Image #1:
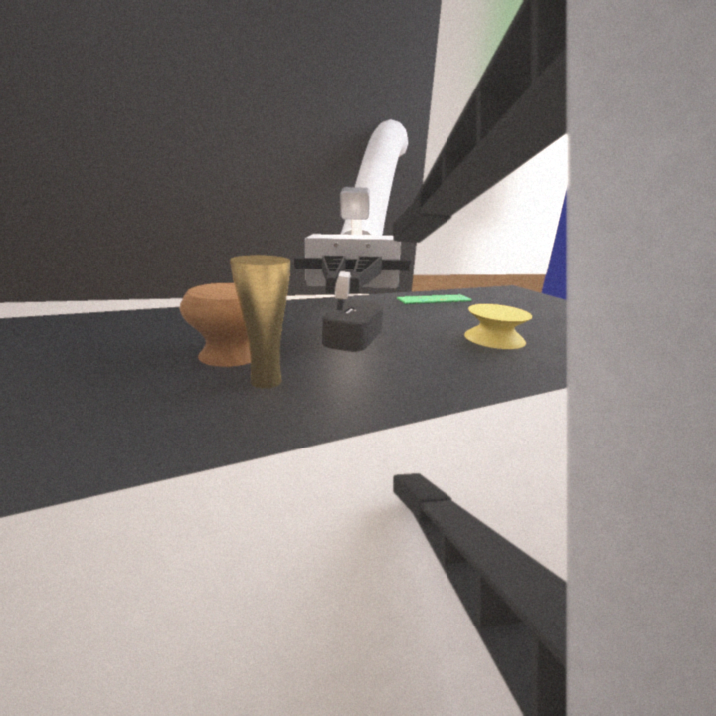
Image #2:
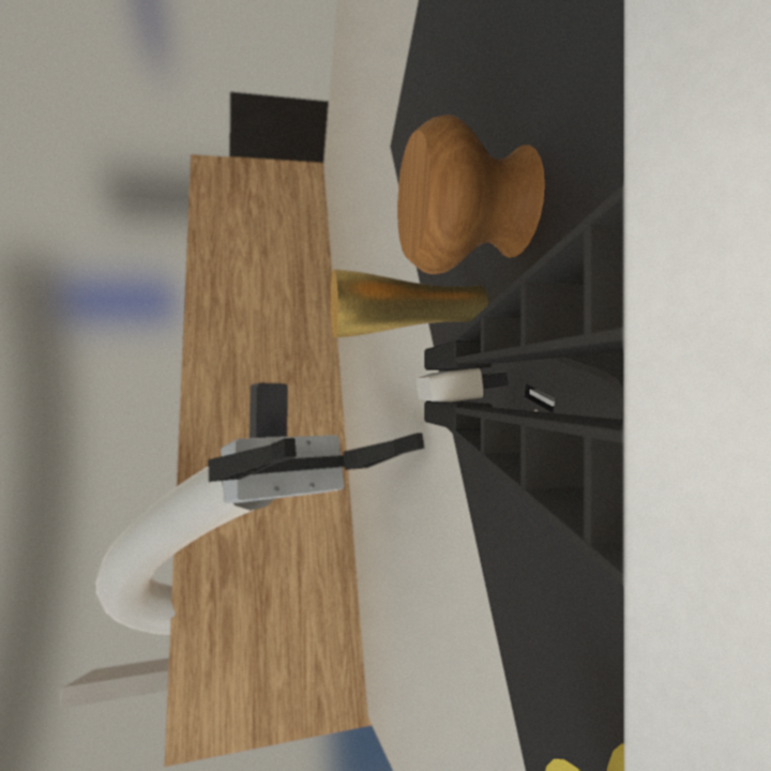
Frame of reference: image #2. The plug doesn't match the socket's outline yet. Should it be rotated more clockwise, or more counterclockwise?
It should be rotated more clockwise.
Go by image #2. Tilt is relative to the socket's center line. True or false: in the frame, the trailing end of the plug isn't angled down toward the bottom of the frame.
False
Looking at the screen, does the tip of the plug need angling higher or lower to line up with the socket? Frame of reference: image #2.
Lower
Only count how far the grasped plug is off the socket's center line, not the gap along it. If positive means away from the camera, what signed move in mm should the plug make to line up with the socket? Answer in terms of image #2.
-16.1 mm
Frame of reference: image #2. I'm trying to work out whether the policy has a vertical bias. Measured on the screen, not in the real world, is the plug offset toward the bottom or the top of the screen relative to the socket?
Top
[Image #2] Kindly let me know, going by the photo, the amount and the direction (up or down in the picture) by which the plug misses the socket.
Up, 6.9 mm
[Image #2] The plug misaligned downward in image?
No
